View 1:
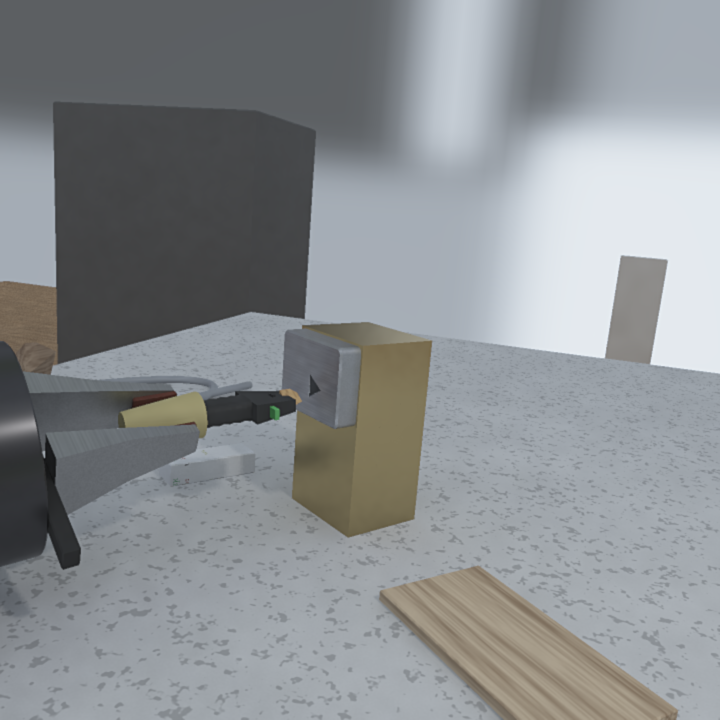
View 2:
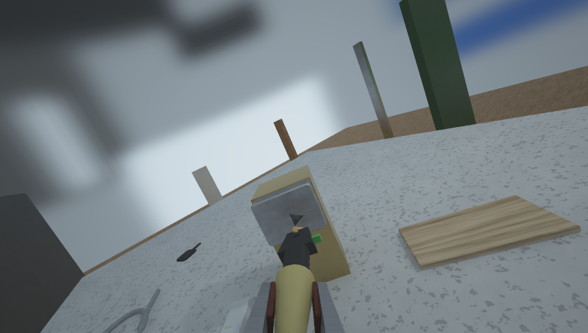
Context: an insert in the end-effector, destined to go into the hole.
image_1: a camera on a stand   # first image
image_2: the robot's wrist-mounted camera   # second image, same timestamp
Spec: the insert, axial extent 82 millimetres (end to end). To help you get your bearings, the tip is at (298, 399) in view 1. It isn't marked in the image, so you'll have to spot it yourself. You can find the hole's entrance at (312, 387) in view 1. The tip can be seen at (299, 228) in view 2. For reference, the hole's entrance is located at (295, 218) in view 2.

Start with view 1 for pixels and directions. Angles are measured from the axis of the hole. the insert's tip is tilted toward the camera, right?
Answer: yes
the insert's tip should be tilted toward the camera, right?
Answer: no
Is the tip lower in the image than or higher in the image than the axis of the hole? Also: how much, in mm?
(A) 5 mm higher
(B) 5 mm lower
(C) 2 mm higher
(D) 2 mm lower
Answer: B
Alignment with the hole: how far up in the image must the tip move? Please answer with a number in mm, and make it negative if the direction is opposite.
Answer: 5
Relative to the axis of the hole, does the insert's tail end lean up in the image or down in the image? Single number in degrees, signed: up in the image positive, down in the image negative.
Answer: -1
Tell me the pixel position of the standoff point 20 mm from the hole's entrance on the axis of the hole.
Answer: (276, 391)
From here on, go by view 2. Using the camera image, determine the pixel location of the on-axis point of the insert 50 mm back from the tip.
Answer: (294, 281)
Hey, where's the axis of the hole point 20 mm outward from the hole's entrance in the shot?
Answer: (295, 231)
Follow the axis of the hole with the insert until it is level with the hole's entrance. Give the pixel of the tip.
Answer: (299, 223)
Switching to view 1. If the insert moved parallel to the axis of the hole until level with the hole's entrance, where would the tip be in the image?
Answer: (313, 397)
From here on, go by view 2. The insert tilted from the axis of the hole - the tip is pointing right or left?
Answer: right
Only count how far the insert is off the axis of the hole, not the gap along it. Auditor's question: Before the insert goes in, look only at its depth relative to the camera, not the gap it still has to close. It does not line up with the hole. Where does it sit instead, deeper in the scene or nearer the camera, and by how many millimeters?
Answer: Deeper in the scene, 4 mm
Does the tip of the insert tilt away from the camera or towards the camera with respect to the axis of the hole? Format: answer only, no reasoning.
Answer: towards
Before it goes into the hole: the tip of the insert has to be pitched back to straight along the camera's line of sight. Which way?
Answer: Away from the lens
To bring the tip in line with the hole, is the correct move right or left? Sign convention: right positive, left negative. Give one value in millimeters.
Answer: -3
